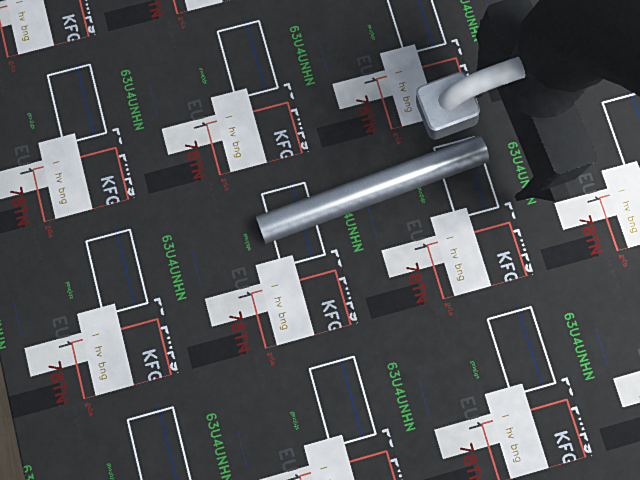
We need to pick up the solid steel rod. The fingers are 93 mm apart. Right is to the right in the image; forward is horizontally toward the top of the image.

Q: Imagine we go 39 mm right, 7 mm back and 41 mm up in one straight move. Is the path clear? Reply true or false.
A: true
